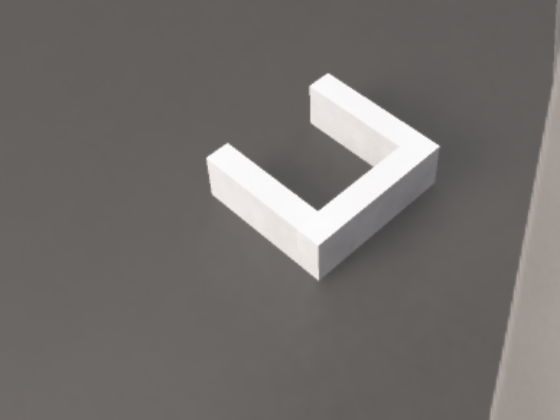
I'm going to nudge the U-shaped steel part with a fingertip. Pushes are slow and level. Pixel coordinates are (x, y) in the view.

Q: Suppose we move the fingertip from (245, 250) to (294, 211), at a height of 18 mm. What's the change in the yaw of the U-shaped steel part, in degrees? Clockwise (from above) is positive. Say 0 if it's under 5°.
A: 0
